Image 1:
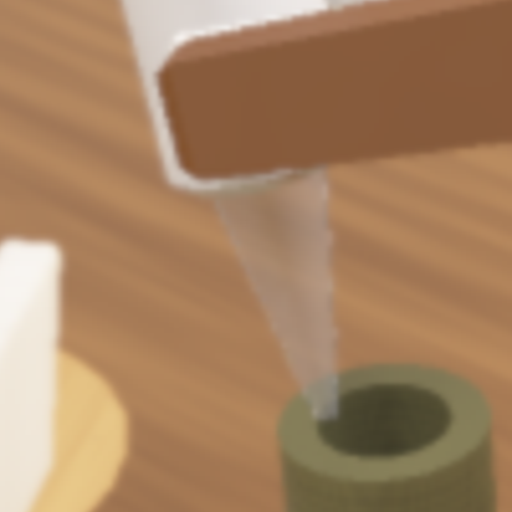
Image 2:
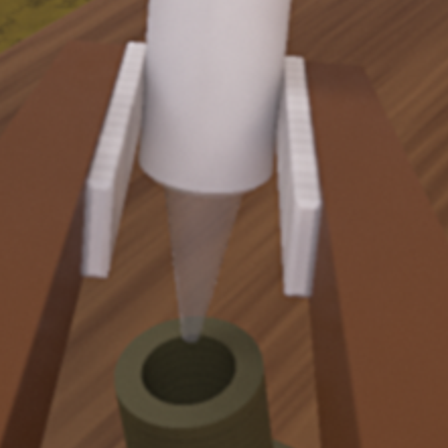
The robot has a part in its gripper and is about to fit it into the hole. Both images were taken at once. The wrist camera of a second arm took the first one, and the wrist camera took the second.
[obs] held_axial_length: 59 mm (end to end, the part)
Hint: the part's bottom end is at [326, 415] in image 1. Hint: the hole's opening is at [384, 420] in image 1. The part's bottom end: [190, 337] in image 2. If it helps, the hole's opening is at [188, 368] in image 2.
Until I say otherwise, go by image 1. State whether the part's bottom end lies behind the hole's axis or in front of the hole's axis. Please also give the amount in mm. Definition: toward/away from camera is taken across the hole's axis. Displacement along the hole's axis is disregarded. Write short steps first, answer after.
Image 1: tip at [326, 415], hole at [384, 420]
Image 2: tip at [190, 337], hole at [188, 368]
Let g be the gap along the axis, d the offset away from image 1's camera, and s the offset to the right in image 1
s ≈ -4.1 mm
In image 1 it looks 0.7 mm out along the axis: 0.84 g + 0.54 d + 0.01 s = 0.7
In image 2 it looks 0.7 mm across the axis (right is positive): 1.0 d + 0.02 s = 0.7
Solving: g = 0.4 mm, d = 0.8 mm
Final answer: 0.8 mm behind
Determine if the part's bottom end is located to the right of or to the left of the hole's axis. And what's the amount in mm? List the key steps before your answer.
Tip at [326, 415], hole at [384, 420]
Gap along the axis ≈ 0.4 mm
Pushed straight in, it lands at [327, 419]
Its miss has a component of 56.6 px to the left
Scale that way ≈ 13.93 px/mm
Offset = 56.6 / 13.93 = 4.1 mm
Final answer: 4.1 mm left
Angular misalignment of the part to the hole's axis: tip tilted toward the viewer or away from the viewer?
toward
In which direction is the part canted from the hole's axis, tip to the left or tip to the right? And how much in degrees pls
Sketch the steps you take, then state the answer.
Tip at [326, 415]
10 mm back along its center line: [294, 286]
If it were straight, that would be at [315, 295]
The difference has a component of 20.4 px to the left
At about 14.14 px/mm, that's 20.4 / 14.14 = 1.4 mm
Its back end leans asin(1.4 / 10) = 8° that way, so its tip points to the right
Final answer: 8° right
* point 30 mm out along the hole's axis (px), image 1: [353, 48]
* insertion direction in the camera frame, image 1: [0.05, 0.89, 0.46]
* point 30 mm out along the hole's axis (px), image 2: [151, 122]
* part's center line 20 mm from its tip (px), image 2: [205, 163]
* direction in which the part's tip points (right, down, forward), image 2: [-0.07, 0.96, 0.28]
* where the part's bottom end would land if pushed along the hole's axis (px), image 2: [191, 339]
